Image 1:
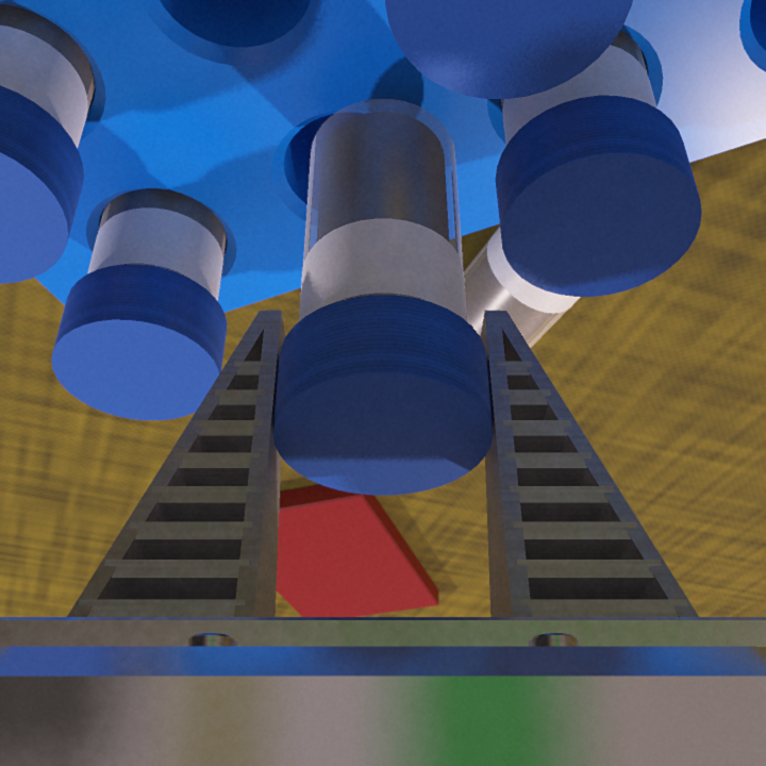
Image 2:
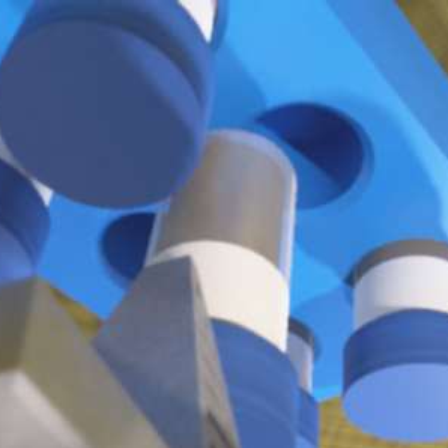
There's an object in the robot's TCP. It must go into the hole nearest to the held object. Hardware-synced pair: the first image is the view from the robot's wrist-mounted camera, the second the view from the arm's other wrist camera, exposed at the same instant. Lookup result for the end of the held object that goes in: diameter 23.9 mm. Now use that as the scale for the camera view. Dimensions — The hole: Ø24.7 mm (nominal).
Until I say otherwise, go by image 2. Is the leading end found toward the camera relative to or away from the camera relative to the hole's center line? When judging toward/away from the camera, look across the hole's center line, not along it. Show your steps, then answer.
Image 2: leading end at (230, 181), hole at (296, 168)
Image 1: leading end at (382, 155), hole at (351, 175)
Let g be the gap along the axis, d the offset away from image 2's camera, and s the offset to the right in image 2
s ≈ -12.0 mm
In image 2 it looks 2.6 mm out along the axis: 0.62 g + 0.78 d + 0.06 s = 2.6
In image 1 it looks -3.6 mm out along the axis: 0.66 g - 0.22 d + 0.72 s = -3.6
Solving: g = 7.2 mm, d = -1.4 mm
Final answer: toward

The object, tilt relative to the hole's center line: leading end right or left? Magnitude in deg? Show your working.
Leading end at (230, 181)
30 mm back along its center line: (211, 305)
If it were straight, that would be at (211, 305)
The difference has a component of 0.0 px left
At about 6.27 px/mm, that's 0.0 / 6.27 = 0.0 mm
Its back end leans asin(0.0 / 30) = 0° that way
Final answer: 0°

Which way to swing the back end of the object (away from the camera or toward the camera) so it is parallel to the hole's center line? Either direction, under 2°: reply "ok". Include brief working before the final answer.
If it were straight, the object would be seen about 40° from end-on
It's seen about 40° from end-on
Its back end leans 40 - 40 = 0°
Final answer: ok

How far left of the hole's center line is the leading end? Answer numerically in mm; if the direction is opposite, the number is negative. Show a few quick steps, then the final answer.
Leading end at (230, 181), hole at (296, 168)
Gap along the axis ≈ 7.2 mm
Pushed straight in, it lands at (234, 156)
Its miss has a component of 63.1 px left
Scale that way ≈ 5.27 px/mm
Offset = 63.1 / 5.27 = 12.0 mm
Final answer: 12.0

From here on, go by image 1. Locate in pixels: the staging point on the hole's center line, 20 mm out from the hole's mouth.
(349, 256)

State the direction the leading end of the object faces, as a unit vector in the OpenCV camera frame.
[0.00, -0.80, 0.60]

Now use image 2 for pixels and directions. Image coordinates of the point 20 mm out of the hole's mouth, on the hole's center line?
(291, 242)

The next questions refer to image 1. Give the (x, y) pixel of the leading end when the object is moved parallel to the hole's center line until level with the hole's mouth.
(382, 127)
